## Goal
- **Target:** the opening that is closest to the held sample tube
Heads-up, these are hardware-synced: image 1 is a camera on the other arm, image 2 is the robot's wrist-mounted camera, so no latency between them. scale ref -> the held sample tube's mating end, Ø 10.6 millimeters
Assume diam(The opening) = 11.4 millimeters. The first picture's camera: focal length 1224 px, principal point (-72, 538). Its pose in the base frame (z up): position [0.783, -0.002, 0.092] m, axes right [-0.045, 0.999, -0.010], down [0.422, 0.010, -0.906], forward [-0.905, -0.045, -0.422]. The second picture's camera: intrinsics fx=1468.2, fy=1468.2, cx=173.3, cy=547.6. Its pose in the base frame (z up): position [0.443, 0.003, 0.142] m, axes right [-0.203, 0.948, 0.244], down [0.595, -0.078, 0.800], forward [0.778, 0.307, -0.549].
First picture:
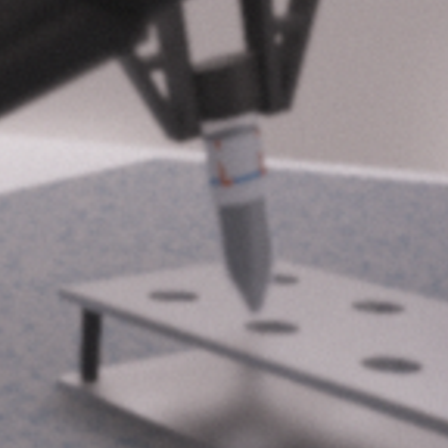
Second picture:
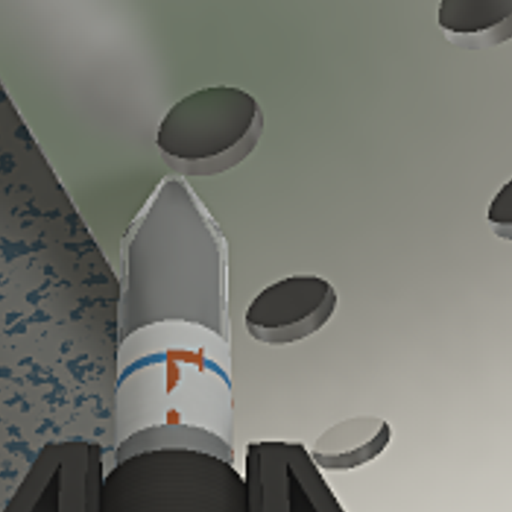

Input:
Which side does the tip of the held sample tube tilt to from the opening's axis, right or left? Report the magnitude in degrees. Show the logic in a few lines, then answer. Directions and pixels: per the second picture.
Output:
Tip at (173, 183)
30 mm back along its center line: (173, 406)
If it were straight, that would be at (253, 400)
The difference has a component of 75.9 px left
At about 10.9 px/mm, that's 75.9 / 10.9 = 7.0 mm
Its back end leans asin(7.0 / 30) = 13° that way, so its tip points right
=> Right, 13°

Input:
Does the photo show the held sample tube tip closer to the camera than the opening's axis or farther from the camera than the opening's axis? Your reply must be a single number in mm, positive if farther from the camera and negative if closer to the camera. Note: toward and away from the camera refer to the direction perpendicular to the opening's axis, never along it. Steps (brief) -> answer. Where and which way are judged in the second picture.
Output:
The second picture: tip at (173, 183), opening at (210, 132)
The first picture: tip at (256, 314), opening at (271, 327)
Let g be the gap along the axis, d the offset away from the second picture's camera, and s the offset to the right in the second picture
s ≈ -5.4 mm
In the second picture it looks 3.2 mm out along the axis: 0.67 g + 0.74 d + 0.02 s = 3.2
In the first picture it looks 2.3 mm out along the axis: 0.97 g - 0.19 d + 0.17 s = 2.3
Solving: g = 3.6 mm, d = 1.2 mm
=> 1.2

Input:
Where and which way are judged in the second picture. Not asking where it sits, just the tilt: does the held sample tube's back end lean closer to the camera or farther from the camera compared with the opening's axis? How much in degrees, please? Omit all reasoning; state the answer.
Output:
Closer, 4°

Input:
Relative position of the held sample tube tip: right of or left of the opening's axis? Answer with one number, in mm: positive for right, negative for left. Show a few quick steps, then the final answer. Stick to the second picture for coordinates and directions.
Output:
Tip at (173, 183), opening at (210, 132)
Gap along the axis ≈ 3.6 mm
Pushed straight in, it lands at (165, 161)
Its miss has a component of 52.1 px left
Scale that way ≈ 9.67 px/mm
Offset = 52.1 / 9.67 = 5.4 mm
=> -5.4
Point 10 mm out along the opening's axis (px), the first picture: (277, 278)
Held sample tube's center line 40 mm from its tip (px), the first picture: (228, 113)
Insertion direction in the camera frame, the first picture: [0.01, 0.91, 0.42]
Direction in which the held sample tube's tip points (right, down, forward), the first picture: [0.25, 0.86, 0.44]
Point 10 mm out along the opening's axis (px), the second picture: (236, 197)
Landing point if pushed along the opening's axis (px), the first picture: (254, 332)

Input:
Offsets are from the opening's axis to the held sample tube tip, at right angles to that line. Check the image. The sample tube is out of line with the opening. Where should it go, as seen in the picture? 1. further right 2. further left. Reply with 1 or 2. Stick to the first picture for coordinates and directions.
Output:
1

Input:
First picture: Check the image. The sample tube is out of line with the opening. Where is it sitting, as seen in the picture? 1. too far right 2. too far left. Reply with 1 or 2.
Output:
2
